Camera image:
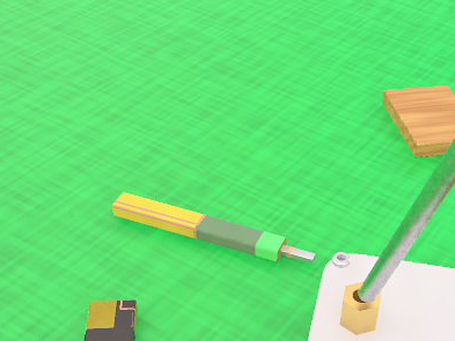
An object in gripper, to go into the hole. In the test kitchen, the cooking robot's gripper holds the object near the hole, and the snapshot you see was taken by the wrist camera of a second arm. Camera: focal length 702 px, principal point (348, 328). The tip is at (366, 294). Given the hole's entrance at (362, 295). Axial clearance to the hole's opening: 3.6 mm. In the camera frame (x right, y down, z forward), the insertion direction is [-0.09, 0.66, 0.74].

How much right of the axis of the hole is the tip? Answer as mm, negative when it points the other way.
1.4
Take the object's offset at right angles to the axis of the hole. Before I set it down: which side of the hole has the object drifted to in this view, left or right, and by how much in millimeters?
Right, 1.4 millimeters
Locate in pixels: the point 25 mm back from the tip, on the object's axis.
(396, 249)
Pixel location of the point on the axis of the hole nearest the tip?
(363, 288)
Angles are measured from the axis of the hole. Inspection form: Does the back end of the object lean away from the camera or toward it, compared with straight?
The back end leans 11° toward the camera.
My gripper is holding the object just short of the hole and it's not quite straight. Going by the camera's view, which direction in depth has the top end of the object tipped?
Toward the camera
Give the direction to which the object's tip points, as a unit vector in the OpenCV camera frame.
[-0.31, 0.46, 0.83]
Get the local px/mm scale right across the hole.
3.1
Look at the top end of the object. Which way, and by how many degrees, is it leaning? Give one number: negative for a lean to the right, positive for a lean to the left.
-14°
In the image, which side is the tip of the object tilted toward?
Left
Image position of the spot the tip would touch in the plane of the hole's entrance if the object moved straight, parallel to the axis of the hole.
(365, 302)
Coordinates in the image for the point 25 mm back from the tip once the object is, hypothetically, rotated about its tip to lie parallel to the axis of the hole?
(376, 233)
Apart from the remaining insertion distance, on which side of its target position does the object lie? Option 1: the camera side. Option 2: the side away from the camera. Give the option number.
1
